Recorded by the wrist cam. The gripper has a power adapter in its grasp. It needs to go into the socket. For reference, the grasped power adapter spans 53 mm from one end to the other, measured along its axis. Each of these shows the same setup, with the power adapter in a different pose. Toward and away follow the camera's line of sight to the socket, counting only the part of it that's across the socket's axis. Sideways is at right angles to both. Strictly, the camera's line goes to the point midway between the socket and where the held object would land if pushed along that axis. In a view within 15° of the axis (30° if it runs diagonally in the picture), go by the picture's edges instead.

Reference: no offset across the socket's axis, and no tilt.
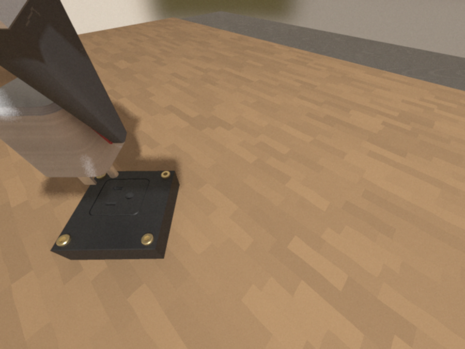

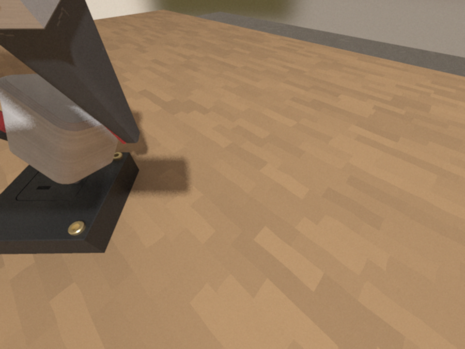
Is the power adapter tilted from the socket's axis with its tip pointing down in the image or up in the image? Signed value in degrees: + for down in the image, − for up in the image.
24

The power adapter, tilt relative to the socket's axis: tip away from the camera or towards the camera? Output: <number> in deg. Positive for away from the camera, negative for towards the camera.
24
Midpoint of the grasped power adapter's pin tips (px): x=66, y=174

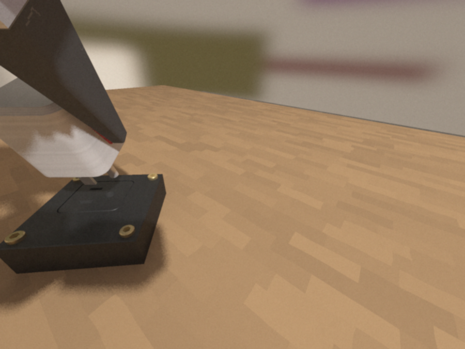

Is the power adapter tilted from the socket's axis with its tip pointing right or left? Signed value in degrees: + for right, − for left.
13

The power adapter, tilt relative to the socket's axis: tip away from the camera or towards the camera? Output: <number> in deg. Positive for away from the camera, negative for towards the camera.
13
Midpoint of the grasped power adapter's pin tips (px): x=105, y=175

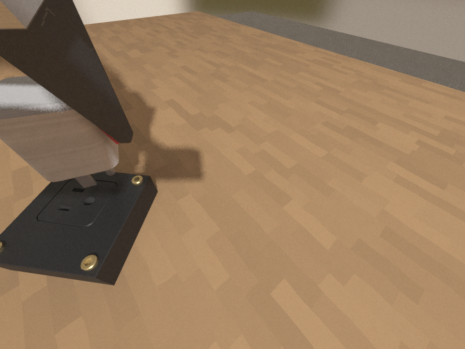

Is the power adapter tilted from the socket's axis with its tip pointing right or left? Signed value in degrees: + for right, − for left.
-2

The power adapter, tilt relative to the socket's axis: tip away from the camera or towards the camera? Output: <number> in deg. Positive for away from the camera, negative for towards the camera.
2
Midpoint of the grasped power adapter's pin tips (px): x=100, y=175

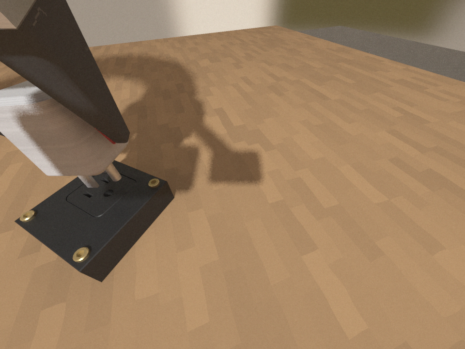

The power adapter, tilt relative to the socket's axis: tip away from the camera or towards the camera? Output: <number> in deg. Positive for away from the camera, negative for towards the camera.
-5
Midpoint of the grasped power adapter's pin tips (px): x=108, y=179

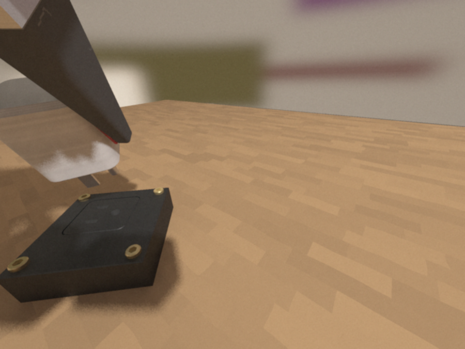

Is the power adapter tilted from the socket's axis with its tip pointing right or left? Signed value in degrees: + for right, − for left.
12

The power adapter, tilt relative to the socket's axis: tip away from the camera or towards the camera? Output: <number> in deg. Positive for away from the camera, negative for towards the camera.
17
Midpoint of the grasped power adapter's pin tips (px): x=104, y=175

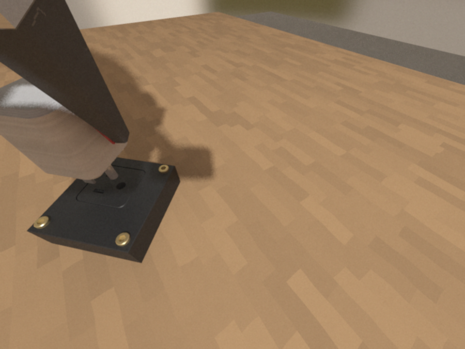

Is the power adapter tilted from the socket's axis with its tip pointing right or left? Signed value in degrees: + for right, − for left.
0

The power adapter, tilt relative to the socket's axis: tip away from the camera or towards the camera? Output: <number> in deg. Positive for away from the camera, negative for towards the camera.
0
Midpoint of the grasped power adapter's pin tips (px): x=105, y=175

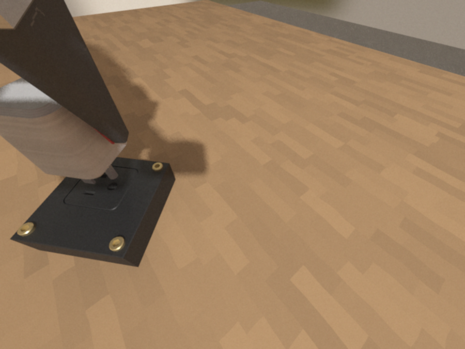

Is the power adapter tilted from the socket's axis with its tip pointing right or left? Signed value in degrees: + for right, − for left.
-1

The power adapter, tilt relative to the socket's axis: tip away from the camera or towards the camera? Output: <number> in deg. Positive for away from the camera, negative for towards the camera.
-1
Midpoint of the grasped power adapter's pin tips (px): x=105, y=175
